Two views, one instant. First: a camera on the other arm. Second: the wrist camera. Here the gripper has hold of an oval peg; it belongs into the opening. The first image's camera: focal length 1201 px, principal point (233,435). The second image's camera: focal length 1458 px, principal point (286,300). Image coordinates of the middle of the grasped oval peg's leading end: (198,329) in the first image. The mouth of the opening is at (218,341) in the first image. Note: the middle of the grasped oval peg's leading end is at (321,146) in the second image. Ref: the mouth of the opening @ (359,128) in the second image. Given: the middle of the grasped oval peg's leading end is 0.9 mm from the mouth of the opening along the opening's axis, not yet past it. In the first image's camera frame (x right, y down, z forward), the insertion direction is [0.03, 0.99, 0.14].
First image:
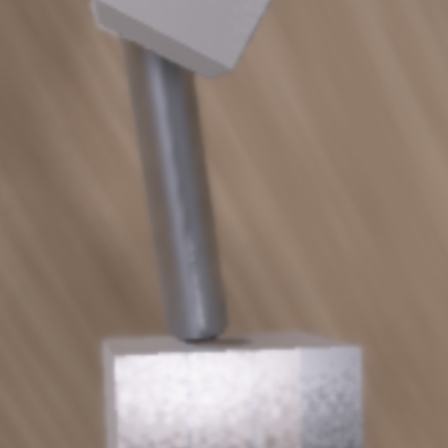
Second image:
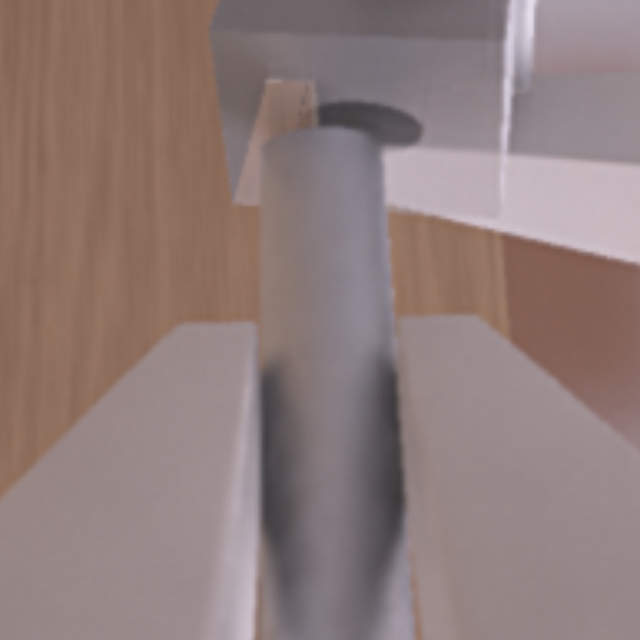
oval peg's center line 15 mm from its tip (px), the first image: (169,134)
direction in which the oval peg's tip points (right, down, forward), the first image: [0.14, 0.94, 0.32]
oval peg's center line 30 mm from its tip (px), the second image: (332,498)
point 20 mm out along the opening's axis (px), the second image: (320,323)
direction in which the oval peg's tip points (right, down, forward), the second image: [-0.01, -0.81, 0.59]
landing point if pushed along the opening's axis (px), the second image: (322,138)
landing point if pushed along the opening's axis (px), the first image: (198,340)
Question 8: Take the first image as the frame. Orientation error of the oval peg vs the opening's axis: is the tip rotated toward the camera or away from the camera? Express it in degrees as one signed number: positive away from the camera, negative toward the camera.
10.3
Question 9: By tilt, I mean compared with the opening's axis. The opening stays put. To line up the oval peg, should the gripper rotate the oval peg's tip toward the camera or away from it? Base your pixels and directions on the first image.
Rotate the tip 10.3° toward the camera.
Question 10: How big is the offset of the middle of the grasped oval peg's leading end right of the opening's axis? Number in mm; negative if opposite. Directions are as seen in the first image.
-2
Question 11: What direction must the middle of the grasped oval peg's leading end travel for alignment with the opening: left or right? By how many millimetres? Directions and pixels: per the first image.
right, 2 mm
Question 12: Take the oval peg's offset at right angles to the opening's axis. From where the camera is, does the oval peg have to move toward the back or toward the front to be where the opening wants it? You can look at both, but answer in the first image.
front
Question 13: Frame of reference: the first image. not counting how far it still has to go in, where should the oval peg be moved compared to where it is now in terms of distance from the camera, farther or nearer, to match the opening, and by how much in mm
nearer, 3 mm
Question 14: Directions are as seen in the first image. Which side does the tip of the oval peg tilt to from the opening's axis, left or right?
right
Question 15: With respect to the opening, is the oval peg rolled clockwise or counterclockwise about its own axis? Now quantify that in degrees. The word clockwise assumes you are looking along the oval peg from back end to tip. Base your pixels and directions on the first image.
clockwise, 2.7°
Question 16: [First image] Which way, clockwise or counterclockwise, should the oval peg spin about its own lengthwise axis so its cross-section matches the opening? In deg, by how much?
counterclockwise, 2.7°
